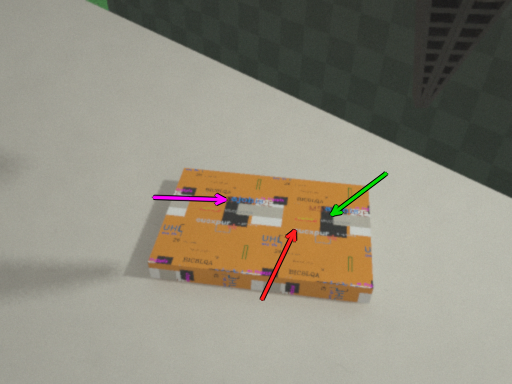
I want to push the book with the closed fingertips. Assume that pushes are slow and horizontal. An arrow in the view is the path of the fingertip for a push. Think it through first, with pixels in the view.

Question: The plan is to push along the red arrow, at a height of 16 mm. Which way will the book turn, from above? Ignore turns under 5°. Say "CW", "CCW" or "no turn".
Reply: Center of mass: (266, 228)
Path: (262, 298) to (294, 231)
Looking along the push, its line passes 26 mm right of the center of mass.
Pushing on the right turns it counterclockwise.
Answer: CCW
